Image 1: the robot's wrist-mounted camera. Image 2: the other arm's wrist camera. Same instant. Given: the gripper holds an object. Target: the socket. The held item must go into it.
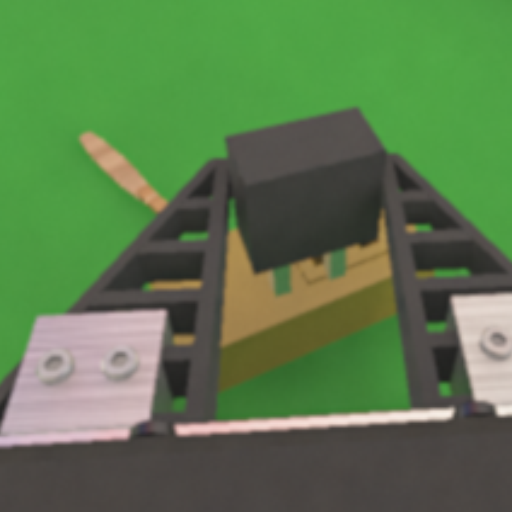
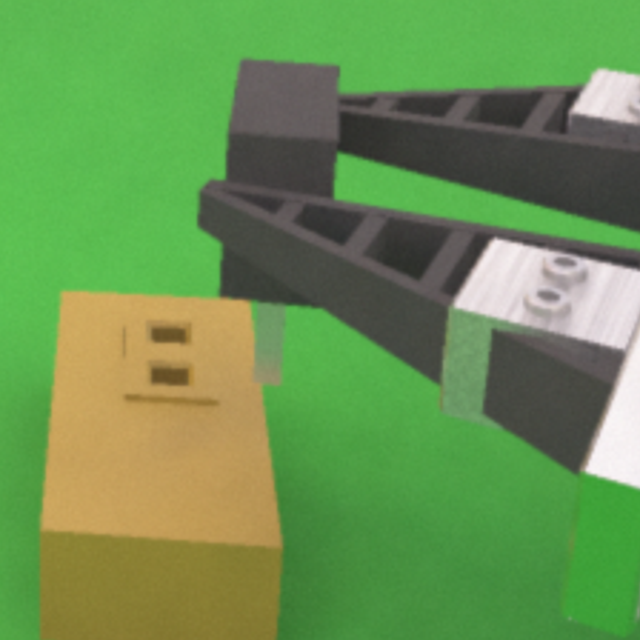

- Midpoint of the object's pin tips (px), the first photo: (308, 279)
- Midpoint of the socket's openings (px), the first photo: (343, 243)
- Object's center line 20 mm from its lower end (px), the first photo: (306, 214)
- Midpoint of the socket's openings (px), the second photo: (169, 351)
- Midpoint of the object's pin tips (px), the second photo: (269, 353)
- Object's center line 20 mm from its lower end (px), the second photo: (277, 221)
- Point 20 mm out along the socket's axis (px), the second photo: (174, 229)
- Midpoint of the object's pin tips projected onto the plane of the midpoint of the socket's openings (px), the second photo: (265, 415)
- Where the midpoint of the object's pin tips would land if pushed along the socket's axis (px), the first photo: (307, 307)
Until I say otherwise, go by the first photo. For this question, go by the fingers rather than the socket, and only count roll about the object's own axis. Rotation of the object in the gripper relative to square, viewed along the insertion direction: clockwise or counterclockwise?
Counterclockwise
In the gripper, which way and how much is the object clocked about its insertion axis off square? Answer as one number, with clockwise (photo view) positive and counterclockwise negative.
-18°
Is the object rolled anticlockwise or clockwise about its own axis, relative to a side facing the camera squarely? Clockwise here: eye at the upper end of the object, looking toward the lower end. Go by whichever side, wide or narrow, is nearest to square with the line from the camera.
Anticlockwise
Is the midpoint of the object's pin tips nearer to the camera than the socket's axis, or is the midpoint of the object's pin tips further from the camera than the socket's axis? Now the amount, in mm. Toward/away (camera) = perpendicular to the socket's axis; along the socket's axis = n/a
Nearer, 19 mm
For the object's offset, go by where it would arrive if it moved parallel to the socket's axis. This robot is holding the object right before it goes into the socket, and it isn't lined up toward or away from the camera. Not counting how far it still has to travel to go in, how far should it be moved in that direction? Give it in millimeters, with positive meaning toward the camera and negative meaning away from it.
-19 mm
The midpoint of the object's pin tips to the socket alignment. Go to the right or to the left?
Right
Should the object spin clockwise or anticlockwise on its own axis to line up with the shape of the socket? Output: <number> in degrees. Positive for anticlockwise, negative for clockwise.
+7
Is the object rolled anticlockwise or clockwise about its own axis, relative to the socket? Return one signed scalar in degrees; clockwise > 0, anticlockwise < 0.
+7
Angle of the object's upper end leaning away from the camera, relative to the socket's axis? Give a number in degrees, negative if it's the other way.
-1
